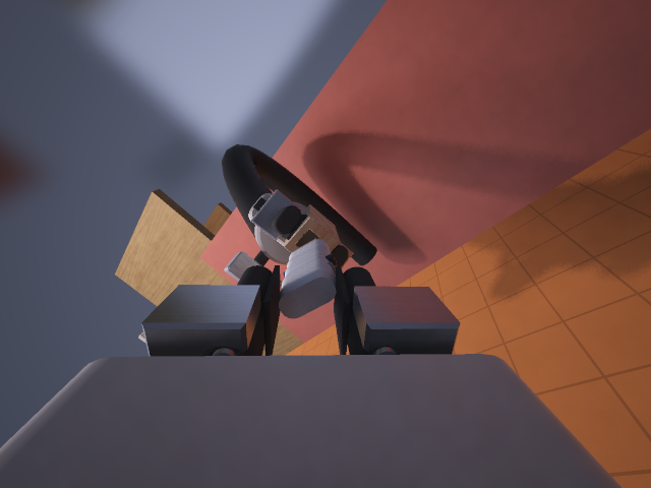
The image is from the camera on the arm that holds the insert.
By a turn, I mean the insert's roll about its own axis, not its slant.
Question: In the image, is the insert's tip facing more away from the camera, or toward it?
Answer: away

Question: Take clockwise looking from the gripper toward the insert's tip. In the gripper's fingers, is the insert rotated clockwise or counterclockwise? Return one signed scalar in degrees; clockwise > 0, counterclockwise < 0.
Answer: -31

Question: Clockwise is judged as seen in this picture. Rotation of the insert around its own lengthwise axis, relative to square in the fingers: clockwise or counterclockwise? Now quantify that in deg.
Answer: counterclockwise, 31 deg

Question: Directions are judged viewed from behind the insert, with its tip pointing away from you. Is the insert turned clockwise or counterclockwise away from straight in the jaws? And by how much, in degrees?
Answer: counterclockwise, 31 deg

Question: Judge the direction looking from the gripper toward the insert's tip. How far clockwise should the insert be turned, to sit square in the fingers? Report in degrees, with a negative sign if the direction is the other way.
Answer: 31
